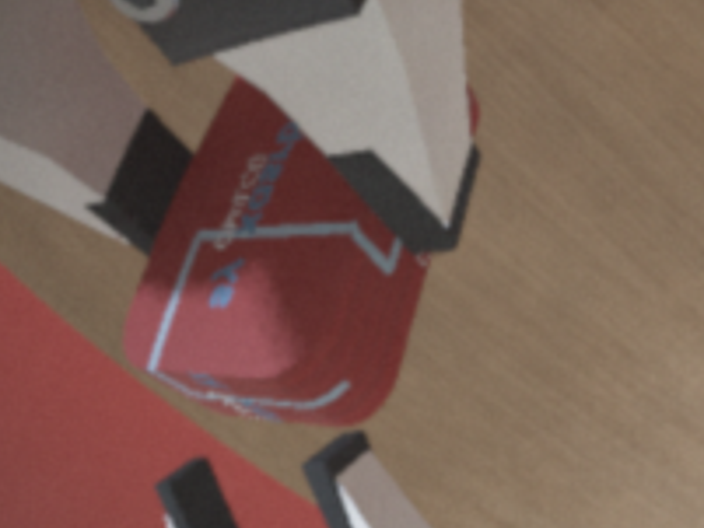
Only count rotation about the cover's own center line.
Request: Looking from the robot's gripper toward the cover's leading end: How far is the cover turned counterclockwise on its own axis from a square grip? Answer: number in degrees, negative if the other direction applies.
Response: -3

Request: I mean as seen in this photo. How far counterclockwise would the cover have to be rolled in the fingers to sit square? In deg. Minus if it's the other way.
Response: 3

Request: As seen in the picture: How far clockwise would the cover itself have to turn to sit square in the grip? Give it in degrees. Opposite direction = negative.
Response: -3

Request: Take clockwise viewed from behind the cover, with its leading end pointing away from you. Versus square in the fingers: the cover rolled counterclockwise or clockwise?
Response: clockwise
